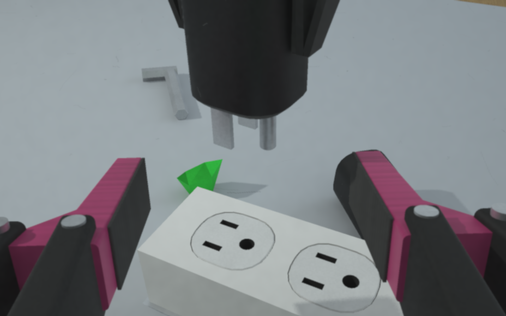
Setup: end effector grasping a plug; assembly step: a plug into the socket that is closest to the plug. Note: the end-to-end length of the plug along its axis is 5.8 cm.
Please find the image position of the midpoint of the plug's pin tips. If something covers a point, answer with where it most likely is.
x=250, y=141

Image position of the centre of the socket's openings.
x=232, y=239

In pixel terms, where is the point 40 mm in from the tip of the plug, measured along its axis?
x=246, y=4

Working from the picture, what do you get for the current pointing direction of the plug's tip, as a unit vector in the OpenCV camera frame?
[0.03, 0.81, 0.59]

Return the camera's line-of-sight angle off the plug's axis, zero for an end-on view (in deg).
57°

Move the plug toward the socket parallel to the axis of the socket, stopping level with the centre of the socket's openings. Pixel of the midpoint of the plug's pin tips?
x=254, y=258

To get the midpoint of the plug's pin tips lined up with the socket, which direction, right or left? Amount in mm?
Left, 7.4 mm

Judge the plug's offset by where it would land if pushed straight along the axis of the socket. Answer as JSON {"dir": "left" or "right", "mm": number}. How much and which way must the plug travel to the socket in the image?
{"dir": "left", "mm": 7.4}

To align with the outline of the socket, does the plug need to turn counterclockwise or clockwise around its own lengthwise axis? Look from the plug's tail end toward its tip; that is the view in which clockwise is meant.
Counterclockwise

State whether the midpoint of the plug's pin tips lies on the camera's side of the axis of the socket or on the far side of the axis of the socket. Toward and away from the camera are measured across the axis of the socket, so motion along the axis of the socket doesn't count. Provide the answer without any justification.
Camera's side

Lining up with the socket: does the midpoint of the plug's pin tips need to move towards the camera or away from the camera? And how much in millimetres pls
Away, 10.1 mm
